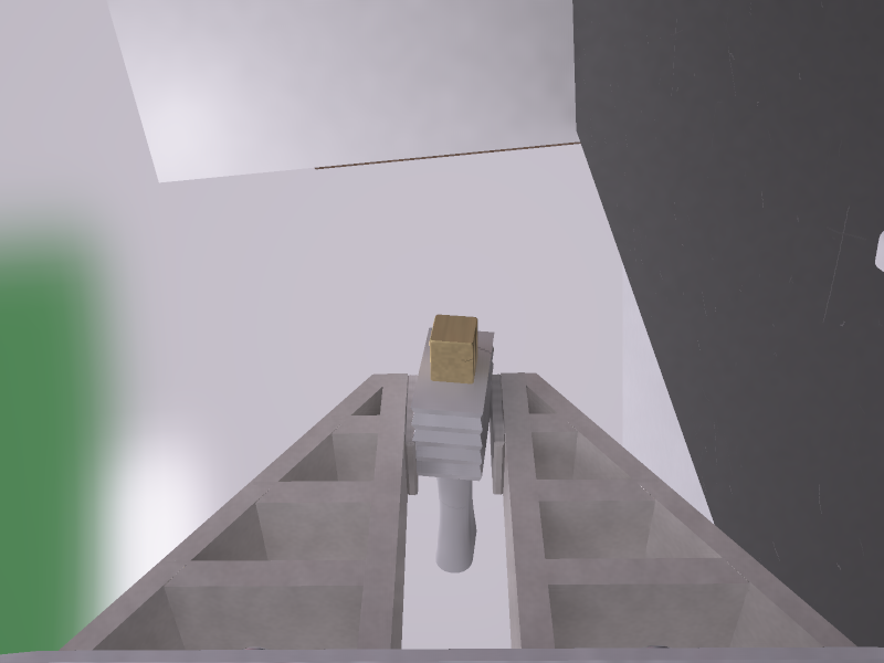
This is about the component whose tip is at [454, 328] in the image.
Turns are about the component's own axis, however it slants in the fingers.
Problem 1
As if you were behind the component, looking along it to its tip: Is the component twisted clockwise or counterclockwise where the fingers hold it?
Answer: counterclockwise
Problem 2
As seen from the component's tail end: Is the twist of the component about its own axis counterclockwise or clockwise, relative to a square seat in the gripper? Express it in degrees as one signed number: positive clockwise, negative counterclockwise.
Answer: -7.3
